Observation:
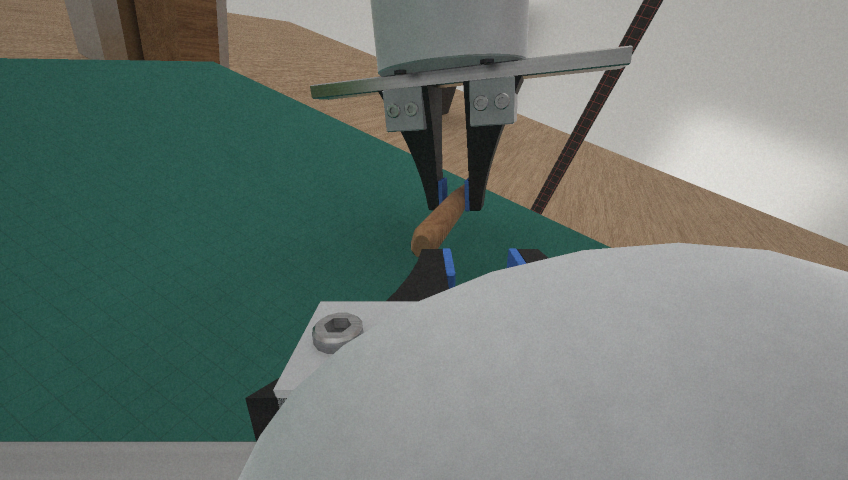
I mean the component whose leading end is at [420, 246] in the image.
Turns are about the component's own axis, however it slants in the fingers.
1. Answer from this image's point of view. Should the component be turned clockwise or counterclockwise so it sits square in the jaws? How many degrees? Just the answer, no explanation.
counterclockwise, 20°
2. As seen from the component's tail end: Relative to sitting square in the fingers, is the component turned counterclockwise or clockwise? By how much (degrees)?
counterclockwise, 20°
